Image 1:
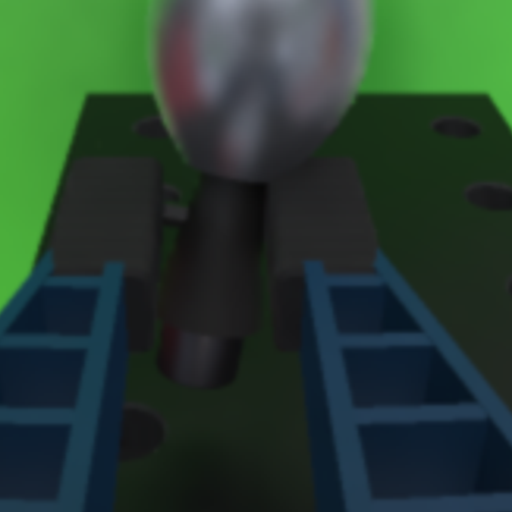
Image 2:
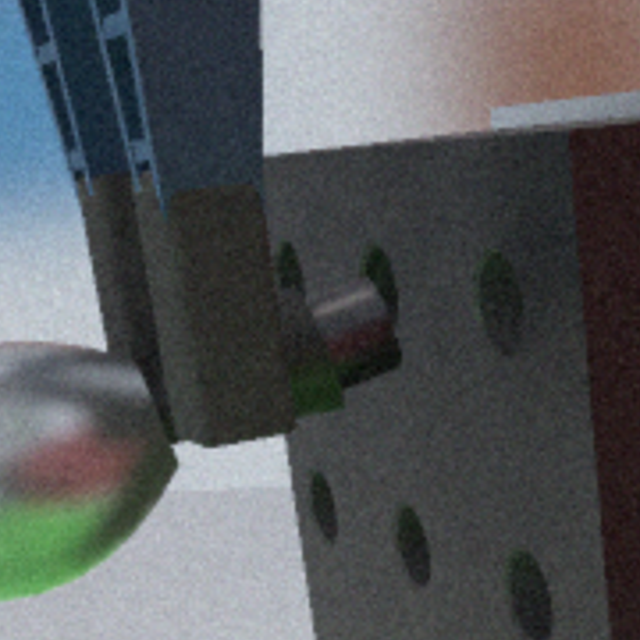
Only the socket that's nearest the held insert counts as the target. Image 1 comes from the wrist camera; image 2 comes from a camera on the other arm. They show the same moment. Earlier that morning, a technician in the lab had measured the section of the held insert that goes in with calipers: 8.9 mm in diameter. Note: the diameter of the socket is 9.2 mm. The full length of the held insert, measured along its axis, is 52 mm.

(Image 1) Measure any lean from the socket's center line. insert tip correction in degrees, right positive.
11.3
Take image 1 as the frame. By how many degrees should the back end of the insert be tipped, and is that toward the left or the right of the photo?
11.3°, toward the left.
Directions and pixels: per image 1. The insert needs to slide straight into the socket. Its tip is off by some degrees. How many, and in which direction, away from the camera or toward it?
12.9 degrees, toward the camera.
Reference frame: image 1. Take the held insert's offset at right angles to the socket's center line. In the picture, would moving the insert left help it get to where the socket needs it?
Yes
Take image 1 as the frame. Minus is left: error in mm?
8 mm
